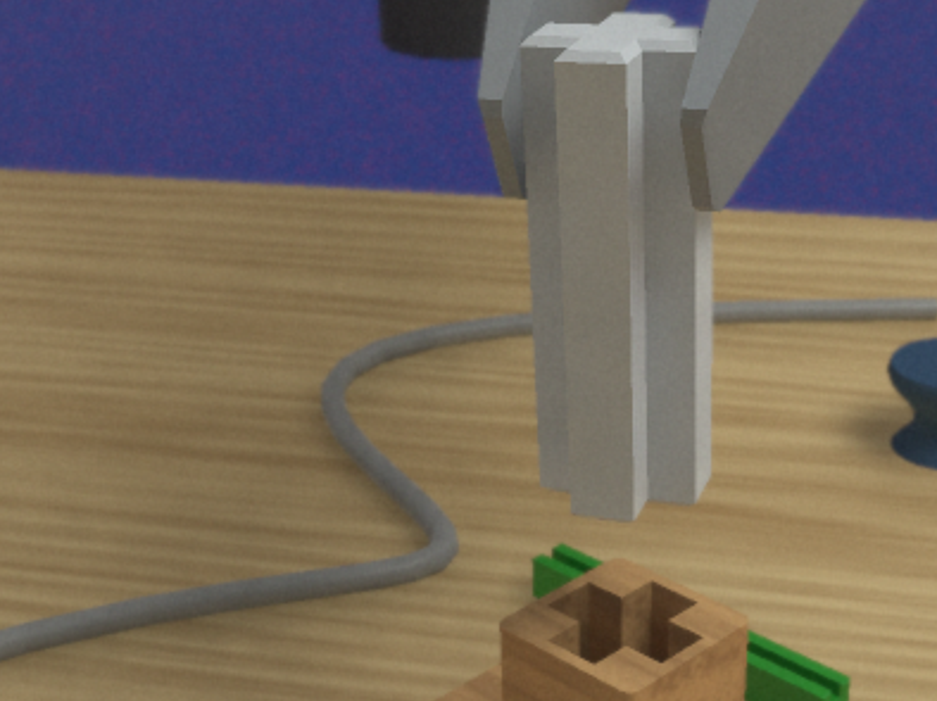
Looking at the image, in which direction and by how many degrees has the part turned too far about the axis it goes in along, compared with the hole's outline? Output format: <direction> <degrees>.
counterclockwise 26
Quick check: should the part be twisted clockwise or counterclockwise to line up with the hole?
clockwise
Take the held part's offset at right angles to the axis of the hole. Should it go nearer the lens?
Yes
